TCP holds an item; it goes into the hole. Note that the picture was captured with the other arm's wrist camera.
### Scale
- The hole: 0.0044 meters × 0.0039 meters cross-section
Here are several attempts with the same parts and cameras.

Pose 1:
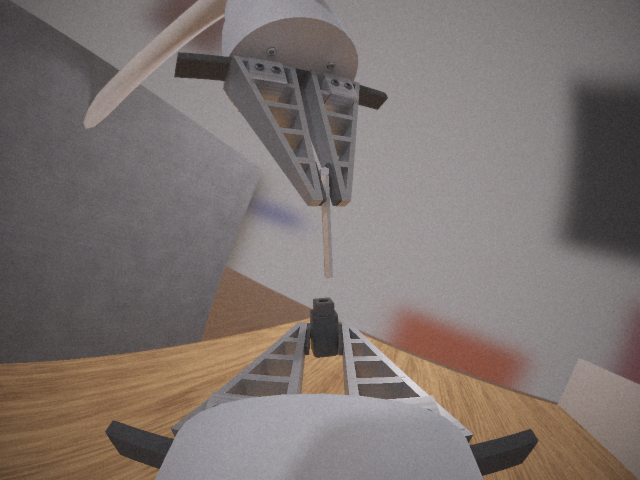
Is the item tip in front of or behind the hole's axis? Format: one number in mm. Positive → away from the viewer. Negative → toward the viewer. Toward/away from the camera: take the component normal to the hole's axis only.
-1

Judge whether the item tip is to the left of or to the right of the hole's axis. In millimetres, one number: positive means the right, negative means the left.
2

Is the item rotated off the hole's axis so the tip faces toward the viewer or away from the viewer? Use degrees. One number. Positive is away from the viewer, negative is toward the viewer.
3

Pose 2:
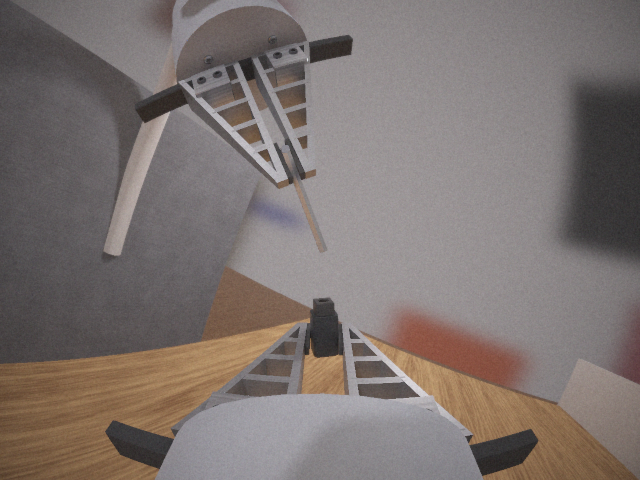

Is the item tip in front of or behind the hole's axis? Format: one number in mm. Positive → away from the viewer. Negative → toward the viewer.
-4

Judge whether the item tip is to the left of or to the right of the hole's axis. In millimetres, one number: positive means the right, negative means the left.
1

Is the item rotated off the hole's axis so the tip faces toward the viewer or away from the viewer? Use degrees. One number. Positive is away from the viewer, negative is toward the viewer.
4

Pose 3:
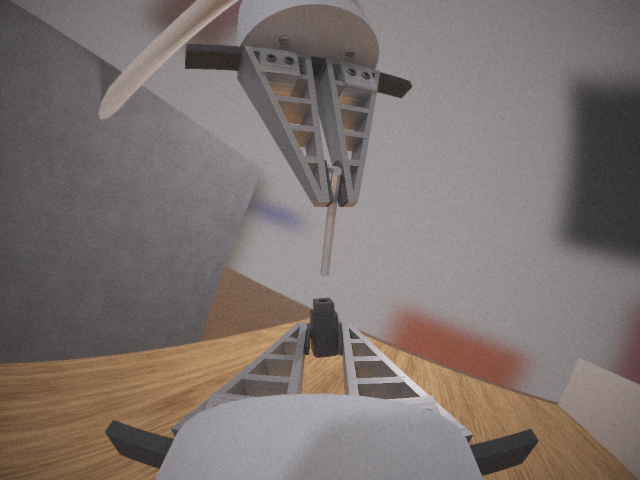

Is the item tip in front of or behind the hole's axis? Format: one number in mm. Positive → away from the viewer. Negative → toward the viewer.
1

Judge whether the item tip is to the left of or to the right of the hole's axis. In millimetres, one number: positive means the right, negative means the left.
1

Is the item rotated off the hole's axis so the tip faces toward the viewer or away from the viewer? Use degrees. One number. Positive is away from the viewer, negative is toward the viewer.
11

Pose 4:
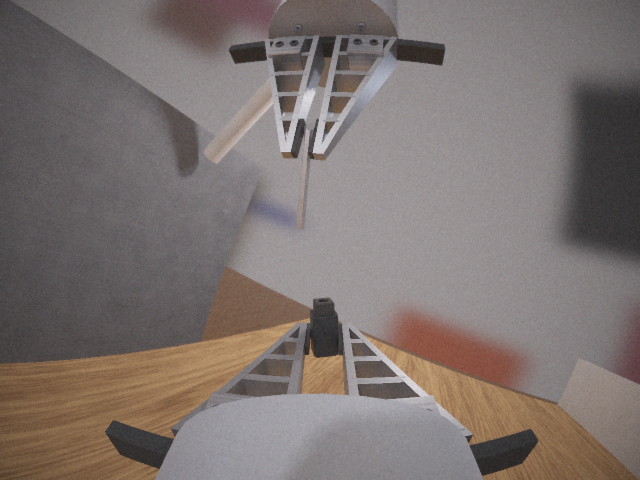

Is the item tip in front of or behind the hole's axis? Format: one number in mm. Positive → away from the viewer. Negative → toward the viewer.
4

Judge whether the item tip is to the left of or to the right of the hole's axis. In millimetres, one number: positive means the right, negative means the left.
-9

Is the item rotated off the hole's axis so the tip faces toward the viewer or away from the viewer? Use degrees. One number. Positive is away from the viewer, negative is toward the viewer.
4
